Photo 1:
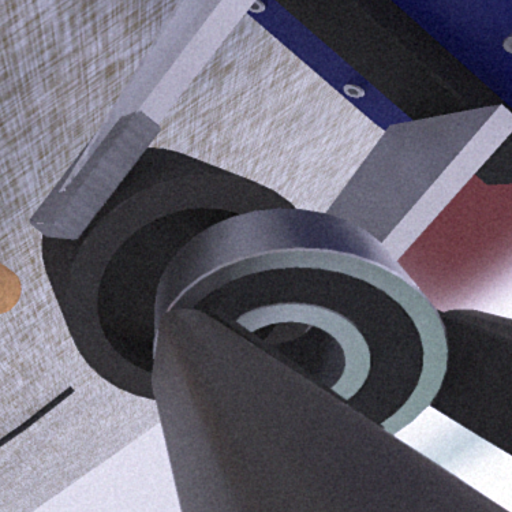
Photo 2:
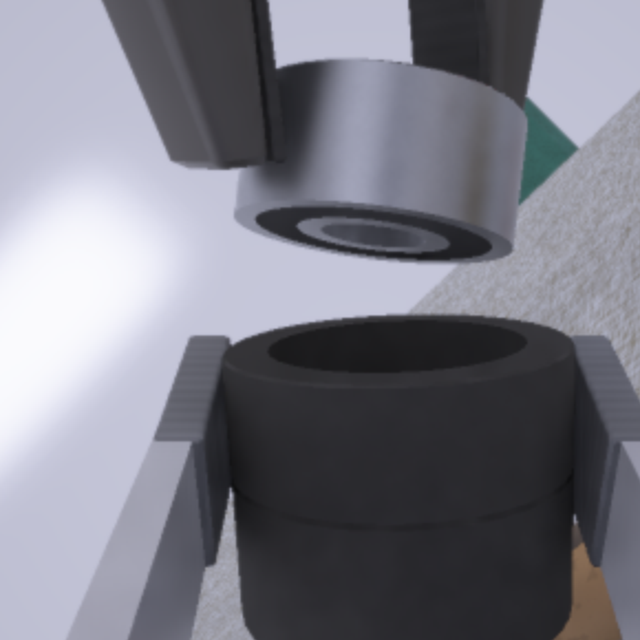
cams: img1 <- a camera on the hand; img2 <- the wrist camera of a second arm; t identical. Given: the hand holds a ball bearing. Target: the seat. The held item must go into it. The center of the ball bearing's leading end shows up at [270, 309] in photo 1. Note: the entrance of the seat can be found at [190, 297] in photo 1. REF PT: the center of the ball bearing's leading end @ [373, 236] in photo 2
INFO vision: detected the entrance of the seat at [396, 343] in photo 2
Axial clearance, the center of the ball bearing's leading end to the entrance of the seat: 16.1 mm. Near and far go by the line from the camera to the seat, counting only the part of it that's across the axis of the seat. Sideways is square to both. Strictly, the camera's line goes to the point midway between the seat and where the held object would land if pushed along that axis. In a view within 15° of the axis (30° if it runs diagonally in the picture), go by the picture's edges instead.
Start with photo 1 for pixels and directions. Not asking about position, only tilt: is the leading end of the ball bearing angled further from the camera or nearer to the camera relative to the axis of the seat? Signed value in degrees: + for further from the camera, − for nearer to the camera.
8.8
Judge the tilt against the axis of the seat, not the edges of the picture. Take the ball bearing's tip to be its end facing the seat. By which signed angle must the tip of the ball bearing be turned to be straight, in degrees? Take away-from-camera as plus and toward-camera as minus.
-8.8°
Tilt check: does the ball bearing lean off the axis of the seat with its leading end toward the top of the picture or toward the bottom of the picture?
Up
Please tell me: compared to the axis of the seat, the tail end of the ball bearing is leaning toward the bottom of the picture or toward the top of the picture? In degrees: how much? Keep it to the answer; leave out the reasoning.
16.0° down
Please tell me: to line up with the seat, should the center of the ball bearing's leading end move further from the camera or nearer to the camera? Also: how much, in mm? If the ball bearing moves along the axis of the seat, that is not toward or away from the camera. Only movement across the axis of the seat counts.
2.4 mm nearer
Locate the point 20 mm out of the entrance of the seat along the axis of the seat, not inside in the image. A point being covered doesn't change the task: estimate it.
[234, 341]
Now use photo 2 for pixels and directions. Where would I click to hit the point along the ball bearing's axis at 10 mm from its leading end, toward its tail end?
[382, 161]
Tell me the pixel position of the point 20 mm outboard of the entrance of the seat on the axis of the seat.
[391, 202]
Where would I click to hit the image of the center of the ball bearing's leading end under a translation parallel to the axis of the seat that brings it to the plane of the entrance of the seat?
[378, 355]
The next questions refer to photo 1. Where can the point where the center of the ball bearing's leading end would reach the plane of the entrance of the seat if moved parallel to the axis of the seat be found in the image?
[229, 277]
